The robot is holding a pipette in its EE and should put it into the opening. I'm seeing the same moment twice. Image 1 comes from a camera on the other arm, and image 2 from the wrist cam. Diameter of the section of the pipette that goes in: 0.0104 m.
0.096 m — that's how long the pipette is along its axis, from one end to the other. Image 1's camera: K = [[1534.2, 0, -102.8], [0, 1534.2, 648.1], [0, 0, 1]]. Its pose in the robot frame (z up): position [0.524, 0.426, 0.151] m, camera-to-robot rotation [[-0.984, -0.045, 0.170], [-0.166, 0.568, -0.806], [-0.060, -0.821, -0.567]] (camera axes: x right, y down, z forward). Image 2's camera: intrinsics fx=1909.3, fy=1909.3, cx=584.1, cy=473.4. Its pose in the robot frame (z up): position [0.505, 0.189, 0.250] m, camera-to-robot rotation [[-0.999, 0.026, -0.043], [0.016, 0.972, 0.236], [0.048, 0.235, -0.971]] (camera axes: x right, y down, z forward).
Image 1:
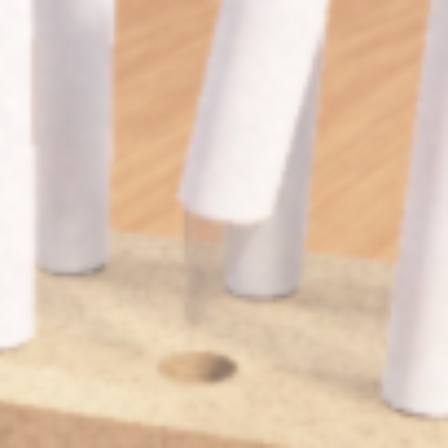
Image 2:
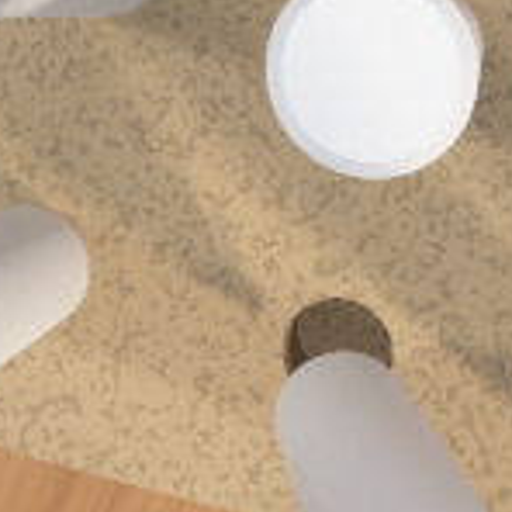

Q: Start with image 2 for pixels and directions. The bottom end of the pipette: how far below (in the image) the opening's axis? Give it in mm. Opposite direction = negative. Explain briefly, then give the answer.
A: Tip at [325, 381], opening at [337, 353]
Gap along the axis ≈ 7.3 mm
Pushed straight in, it lands at [331, 367]
Its miss has a component of 14.3 px down in the image
Scale that way ≈ 9.72 px/mm
Offset = 14.3 / 9.72 = 1.5 mm
=> +1.5

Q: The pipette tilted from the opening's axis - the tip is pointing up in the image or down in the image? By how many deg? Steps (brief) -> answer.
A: Tip at [325, 381]
30 mm back along its center line: [359, 452]
If it were straight, that would be at [295, 449]
The difference has a component of 4.7 px down in the image
At about 11.78 px/mm, that's 4.7 / 11.78 = 0.4 mm
Its back end leans asin(0.4 / 30) = 1° that way, so its tip points up in the image
=> 1 degree up

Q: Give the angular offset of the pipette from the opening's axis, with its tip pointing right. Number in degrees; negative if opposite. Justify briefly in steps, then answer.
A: Tip at [325, 381]
30 mm back along its center line: [359, 452]
If it were straight, that would be at [295, 449]
The difference has a component of 63.7 px right
At about 12.14 px/mm, that's 63.7 / 12.14 = 5.2 mm
Its back end leans asin(5.2 / 30) = 10° that way, so its tip points left
=> -10
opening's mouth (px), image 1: [197, 367]
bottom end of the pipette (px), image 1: [195, 323]
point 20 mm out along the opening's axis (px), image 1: [205, 229]
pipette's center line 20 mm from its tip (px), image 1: [229, 181]
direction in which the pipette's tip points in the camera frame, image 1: [-0.11, 0.79, 0.60]
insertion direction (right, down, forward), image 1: [0.06, 0.82, 0.57]
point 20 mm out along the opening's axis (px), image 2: [320, 391]
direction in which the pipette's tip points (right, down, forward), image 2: [-0.22, -0.24, 0.94]
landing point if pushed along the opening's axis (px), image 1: [192, 371]

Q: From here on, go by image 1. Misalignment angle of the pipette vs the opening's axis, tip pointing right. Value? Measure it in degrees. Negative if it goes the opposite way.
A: -10

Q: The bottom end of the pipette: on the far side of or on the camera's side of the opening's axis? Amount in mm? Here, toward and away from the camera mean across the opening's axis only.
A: 1.5 mm to the camera's side

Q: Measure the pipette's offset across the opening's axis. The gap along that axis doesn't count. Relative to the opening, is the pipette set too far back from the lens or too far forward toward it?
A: Too far forward toward the lens, 1.5 mm.
